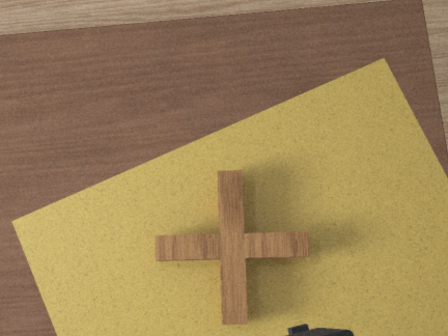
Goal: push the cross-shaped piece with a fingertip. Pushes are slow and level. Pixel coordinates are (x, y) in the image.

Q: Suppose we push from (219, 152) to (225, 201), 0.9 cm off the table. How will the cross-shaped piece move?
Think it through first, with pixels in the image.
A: In the image, it goes mostly down.
The center of mass is at (231, 246).
The push's line passes through the center of mass.
Pushing down, through the center of mass, slides it with almost no turn.
Answer: It slides along with almost no turn.
